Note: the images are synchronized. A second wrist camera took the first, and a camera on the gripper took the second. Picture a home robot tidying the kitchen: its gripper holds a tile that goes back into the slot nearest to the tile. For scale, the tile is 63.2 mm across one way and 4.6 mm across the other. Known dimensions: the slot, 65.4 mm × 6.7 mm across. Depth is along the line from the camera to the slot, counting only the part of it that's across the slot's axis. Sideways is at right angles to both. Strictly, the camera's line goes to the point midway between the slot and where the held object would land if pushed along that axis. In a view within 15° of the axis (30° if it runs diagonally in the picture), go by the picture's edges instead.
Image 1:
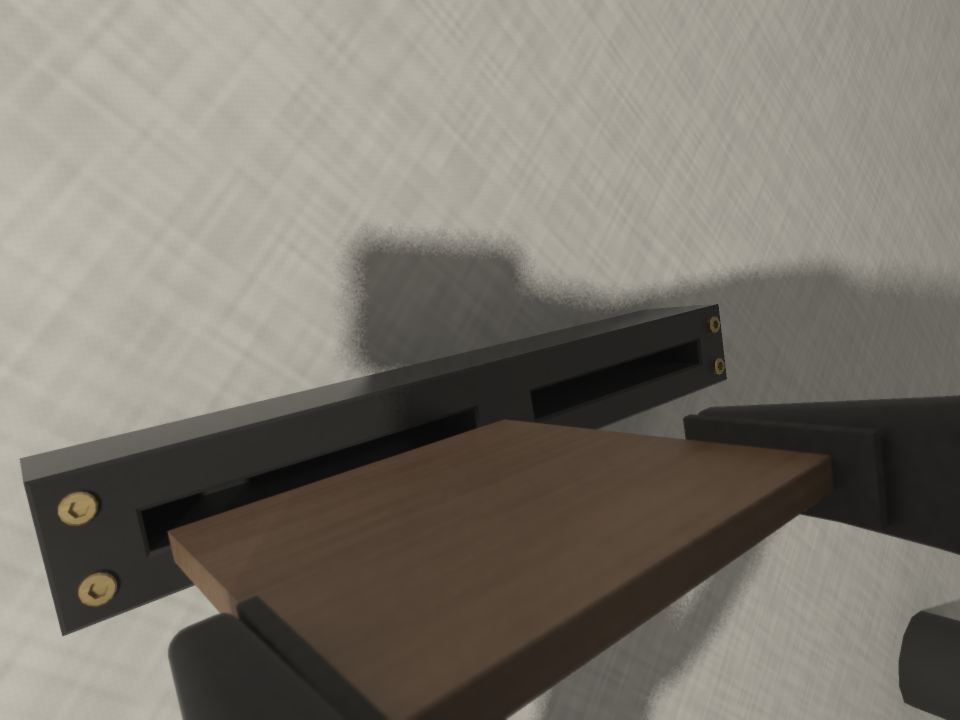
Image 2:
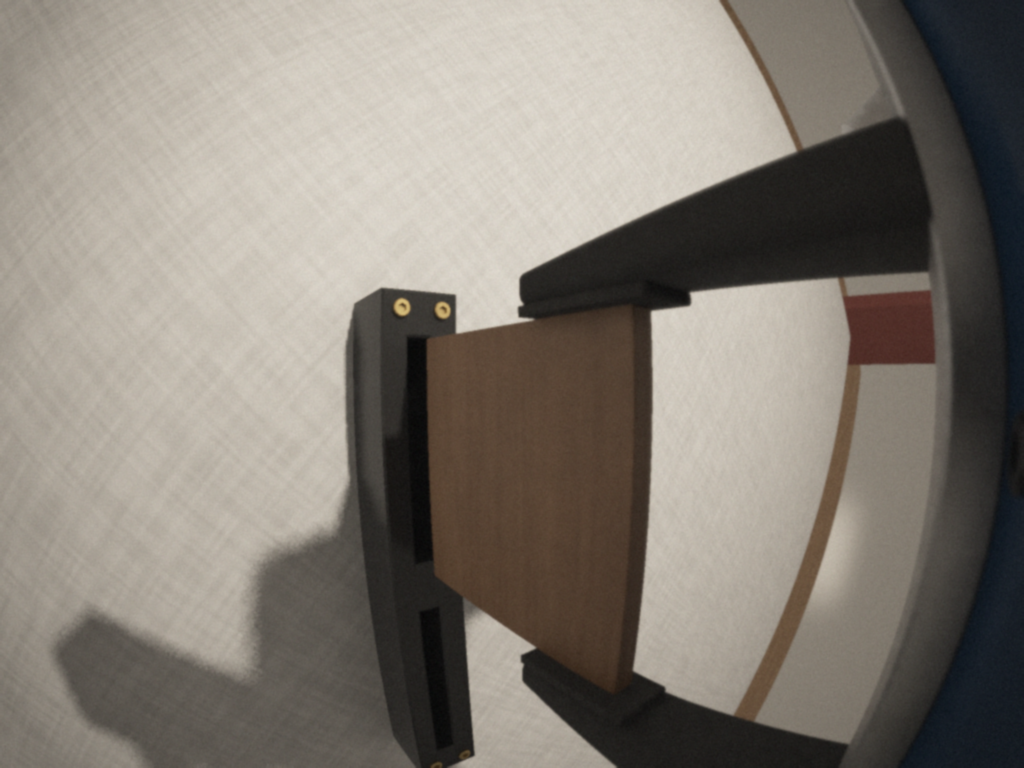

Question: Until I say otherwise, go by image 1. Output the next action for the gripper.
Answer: It's lined up and straight, so push it straight in.
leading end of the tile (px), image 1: (366, 478)
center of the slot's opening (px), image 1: (339, 469)
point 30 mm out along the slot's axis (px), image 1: (425, 497)
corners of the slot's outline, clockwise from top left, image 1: (141, 511), (475, 409), (480, 439), (151, 552)
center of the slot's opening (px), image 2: (420, 455)
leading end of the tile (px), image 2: (436, 462)
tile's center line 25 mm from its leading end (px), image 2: (491, 480)
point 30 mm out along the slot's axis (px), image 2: (478, 474)
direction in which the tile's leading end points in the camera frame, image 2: [-0.60, -0.01, 0.80]
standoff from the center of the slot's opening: 10.2 mm
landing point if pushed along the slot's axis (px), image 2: (420, 456)
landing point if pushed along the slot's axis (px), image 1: (341, 470)
